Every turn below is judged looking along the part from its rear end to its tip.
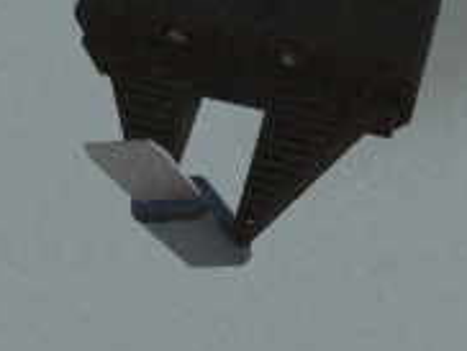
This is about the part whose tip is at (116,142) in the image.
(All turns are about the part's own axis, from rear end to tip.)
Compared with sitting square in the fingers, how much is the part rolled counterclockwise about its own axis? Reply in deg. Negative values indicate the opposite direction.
-15

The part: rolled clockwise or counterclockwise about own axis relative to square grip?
Clockwise
